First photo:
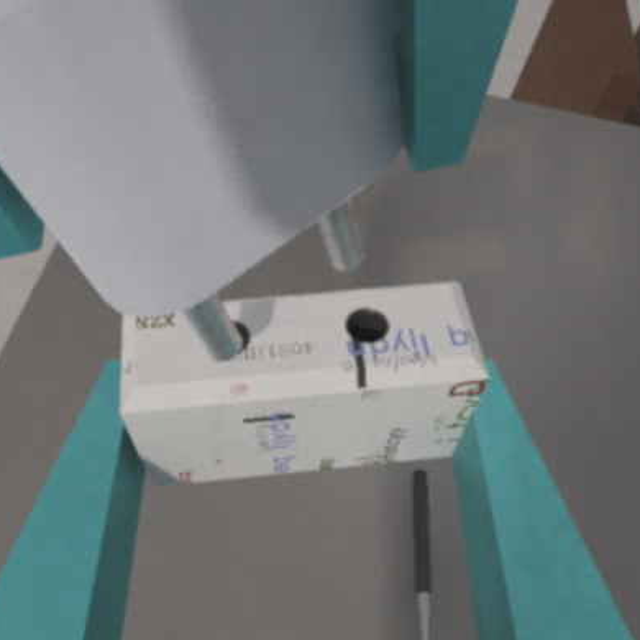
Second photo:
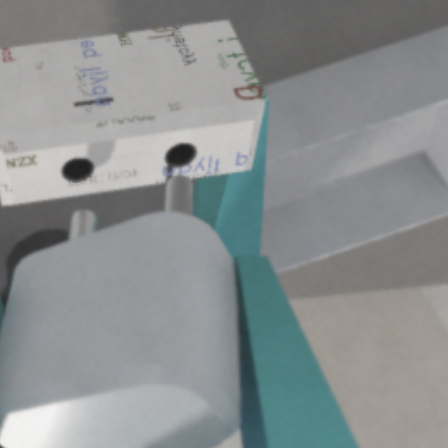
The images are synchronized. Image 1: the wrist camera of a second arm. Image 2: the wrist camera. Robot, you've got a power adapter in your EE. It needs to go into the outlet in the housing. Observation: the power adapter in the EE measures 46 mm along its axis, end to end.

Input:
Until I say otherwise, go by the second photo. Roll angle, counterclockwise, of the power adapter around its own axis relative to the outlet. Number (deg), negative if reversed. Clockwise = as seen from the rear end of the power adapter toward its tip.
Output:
28.4
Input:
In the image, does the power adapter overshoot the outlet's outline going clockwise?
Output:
No.
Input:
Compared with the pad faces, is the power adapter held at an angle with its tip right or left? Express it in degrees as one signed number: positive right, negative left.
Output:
6.2
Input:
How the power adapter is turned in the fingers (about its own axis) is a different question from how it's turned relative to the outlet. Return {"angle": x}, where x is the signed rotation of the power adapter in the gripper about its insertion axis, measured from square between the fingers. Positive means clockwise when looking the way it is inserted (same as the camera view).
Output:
{"angle": -28.4}
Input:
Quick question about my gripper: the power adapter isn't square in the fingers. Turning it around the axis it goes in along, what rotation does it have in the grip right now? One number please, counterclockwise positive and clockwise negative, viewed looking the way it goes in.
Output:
28.4°
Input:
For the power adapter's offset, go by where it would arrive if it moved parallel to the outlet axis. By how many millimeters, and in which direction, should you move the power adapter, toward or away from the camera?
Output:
1.2 mm toward the camera
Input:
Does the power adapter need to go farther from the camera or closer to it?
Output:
Closer to the camera, by 1.2 mm.
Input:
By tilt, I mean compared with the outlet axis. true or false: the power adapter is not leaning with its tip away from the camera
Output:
false
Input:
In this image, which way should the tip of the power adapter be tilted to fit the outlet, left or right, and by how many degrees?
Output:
Left, 14.4 degrees
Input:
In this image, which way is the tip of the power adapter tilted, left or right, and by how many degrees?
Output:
Right, 14.4 degrees
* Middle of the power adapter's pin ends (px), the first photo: [288, 304]
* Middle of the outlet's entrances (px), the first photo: [298, 331]
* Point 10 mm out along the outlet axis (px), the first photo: [298, 282]
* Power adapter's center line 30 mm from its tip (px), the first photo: [191, 79]
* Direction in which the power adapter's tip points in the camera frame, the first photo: [0.27, 0.53, 0.80]
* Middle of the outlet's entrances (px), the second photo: [129, 162]
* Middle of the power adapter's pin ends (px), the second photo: [130, 200]
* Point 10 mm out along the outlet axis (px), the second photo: [141, 202]
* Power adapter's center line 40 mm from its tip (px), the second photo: [109, 395]
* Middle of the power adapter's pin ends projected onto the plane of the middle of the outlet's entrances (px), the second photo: [122, 169]
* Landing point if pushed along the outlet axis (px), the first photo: [289, 341]
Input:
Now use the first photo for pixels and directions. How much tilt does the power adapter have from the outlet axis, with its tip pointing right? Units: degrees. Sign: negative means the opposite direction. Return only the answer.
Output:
16.1
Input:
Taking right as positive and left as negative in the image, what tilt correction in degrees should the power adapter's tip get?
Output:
-16.1°
